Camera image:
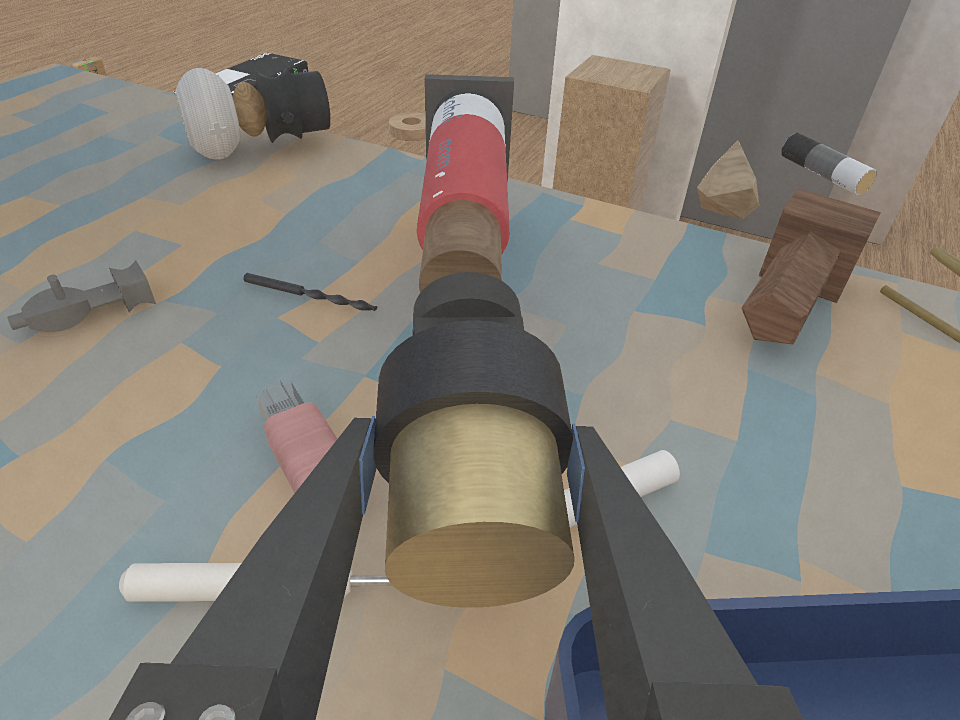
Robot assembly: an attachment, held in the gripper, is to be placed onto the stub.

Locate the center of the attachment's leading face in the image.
(466, 312)

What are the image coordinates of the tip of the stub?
(460, 286)

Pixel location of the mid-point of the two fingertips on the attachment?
(472, 445)

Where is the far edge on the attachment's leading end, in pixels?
(464, 349)

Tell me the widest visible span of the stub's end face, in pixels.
83 px

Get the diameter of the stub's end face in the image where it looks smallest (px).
68 px

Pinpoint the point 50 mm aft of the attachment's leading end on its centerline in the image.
(474, 459)

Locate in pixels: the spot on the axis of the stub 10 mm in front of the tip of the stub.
(459, 306)

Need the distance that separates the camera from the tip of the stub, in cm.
19.6 cm

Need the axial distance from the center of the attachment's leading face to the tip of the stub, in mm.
9.9 mm

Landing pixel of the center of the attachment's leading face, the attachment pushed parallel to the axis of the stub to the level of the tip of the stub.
(467, 292)

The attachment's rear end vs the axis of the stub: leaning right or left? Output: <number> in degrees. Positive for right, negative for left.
3

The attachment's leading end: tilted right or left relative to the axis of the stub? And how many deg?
Left, 3°

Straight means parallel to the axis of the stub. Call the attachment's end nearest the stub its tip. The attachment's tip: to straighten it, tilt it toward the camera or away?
Away, by 6°.

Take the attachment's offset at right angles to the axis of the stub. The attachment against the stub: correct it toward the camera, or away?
toward the camera

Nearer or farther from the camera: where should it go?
nearer

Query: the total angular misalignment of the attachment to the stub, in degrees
6°
